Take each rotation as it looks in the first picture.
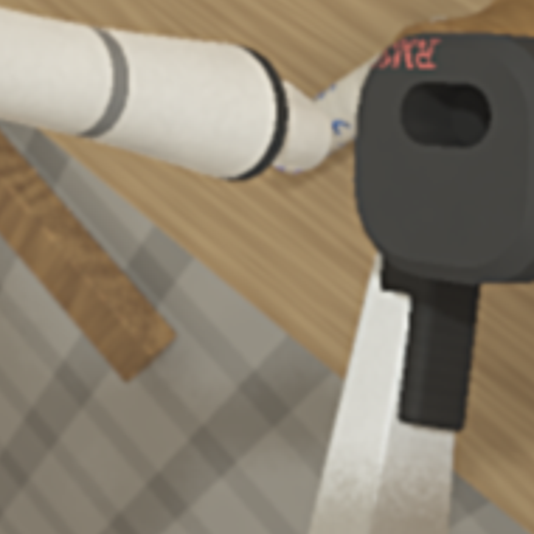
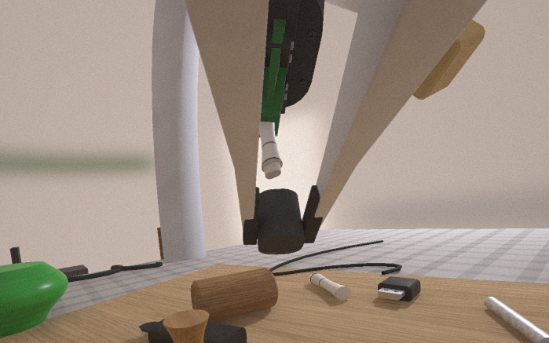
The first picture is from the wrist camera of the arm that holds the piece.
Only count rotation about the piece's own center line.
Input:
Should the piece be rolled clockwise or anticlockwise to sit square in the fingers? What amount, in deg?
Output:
anticlockwise, 29°
